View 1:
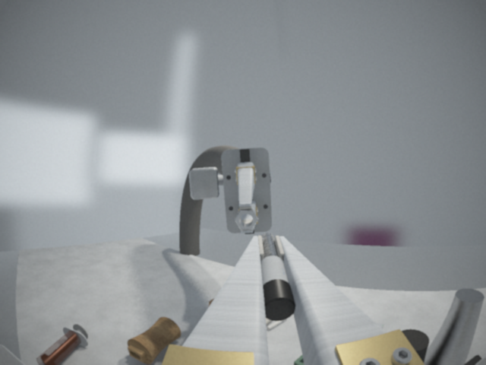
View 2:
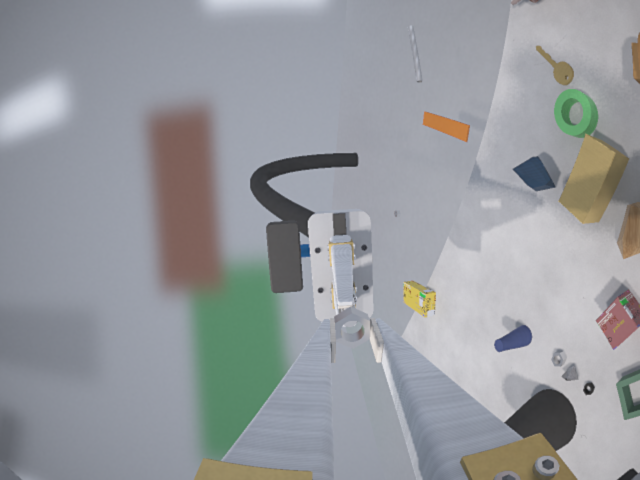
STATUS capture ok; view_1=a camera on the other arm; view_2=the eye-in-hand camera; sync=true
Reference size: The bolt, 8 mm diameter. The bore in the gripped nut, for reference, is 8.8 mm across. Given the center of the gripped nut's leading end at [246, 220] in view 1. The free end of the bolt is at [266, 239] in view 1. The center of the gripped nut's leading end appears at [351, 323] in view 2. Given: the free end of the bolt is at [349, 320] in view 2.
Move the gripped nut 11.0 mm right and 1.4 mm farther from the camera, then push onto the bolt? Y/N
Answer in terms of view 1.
Yes. It's already straight, so go ahead.
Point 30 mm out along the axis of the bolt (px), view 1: [263, 219]
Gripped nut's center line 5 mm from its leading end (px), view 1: [246, 218]
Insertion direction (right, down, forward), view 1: [-0.03, 0.18, -0.98]
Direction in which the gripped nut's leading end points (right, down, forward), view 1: [-0.03, 0.15, -0.99]
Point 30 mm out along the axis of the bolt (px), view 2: [353, 352]
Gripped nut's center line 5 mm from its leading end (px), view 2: [352, 329]
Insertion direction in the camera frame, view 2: [0.05, -0.15, 0.99]
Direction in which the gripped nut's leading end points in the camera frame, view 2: [0.02, -0.15, 0.99]
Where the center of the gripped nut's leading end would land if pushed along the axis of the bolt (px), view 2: [348, 299]
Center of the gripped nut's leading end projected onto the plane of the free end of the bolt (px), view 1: [245, 238]
